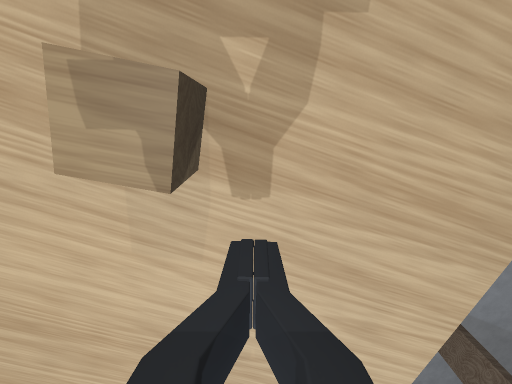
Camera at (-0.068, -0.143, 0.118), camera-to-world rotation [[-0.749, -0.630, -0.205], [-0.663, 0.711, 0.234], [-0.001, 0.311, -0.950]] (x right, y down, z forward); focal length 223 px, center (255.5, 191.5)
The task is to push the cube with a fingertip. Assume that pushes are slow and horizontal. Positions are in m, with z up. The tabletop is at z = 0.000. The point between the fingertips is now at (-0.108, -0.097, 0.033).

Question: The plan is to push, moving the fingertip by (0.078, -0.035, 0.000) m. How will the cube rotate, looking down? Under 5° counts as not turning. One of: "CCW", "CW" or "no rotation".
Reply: CCW

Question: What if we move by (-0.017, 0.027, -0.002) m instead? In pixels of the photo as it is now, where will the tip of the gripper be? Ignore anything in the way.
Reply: (242, 315)

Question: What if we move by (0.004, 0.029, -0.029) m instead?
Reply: (217, 261)
